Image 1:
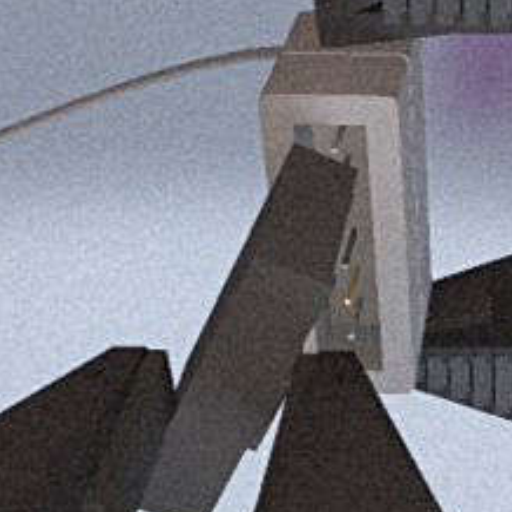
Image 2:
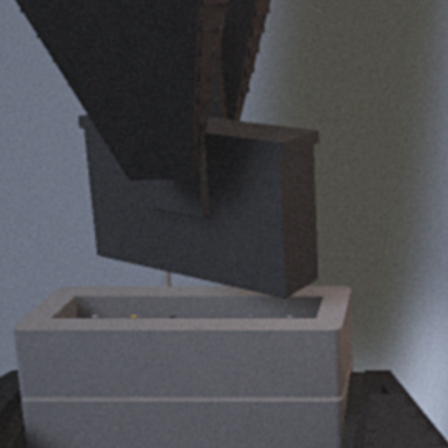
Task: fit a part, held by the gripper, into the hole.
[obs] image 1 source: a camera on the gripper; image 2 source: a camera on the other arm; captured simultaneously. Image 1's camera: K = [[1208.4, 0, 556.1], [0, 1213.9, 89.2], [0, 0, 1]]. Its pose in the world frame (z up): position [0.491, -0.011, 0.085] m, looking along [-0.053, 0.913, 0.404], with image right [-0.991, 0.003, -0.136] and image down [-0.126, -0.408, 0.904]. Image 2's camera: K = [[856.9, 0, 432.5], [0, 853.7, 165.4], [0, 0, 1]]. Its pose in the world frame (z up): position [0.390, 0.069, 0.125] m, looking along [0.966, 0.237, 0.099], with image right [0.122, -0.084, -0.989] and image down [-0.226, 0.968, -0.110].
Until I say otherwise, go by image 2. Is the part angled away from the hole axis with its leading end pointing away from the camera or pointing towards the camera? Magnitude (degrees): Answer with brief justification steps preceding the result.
Leading end at (204, 268)
10 mm back along its center line: (199, 209)
If it were straight, that would be at (200, 209)
The difference has a component of 0.5 px towards the camera
At about 1.67 px/mm, that's 0.5 / 1.67 = 0.3 mm
Its back end leans asin(0.3 / 10) = 2° that way, so its leading end points away from the camera
=> Away, 2°
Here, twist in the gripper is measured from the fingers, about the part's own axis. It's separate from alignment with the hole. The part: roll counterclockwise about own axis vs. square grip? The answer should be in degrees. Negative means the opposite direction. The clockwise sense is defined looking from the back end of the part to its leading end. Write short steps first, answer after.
Across its leading end, its midline runs from (116, 248) to (302, 289)
Square in the fingers, that would run from (84, 267) to (323, 268)
So it's rolled about 27° clockwise
=> -27
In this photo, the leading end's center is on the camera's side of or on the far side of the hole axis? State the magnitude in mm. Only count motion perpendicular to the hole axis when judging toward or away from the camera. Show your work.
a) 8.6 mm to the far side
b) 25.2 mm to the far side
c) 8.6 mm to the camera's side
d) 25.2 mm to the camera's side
Image 2: leading end at (204, 268), hole at (191, 306)
Image 1: leading end at (268, 269), hole at (341, 254)
Let g be the gap along the axis, d the offset away from image 2's camera, and s the offset to the right in image 2
s ≈ 2.3 mm
In image 2 it looks 6.0 mm out along the axis: 0.93 g + 0.37 d = 6.0
In image 1 it looks -8.5 mm across the axis (right is positive): -0.84 d - 0.54 s = -8.5
Solving: g = 3.0 mm, d = 8.6 mm
=> a
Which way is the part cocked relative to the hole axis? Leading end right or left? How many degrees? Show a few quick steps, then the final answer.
Leading end at (204, 268)
10 mm back along its center line: (199, 209)
If it were straight, that would be at (200, 209)
The difference has a component of 0.4 px left
At about 6.48 px/mm, that's 0.4 / 6.48 = 0.1 mm
Its back end leans asin(0.1 / 10) = 1° that way, so its leading end points right
=> Right, 1°
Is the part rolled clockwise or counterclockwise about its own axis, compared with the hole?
Clockwise
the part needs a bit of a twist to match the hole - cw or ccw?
ccw
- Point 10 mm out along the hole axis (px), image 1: (327, 303)
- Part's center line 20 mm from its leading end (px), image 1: (234, 376)
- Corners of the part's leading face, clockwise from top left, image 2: (97, 256), (135, 241), (318, 280), (286, 299)
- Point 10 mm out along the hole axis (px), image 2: (187, 245)
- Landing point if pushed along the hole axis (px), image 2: (205, 285)
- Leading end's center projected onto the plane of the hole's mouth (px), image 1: (273, 254)
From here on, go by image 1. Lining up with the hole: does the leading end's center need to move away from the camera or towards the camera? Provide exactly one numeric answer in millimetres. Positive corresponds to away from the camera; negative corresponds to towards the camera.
-3.1
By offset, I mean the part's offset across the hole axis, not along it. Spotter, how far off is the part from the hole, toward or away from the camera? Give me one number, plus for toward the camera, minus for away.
-3.1 mm
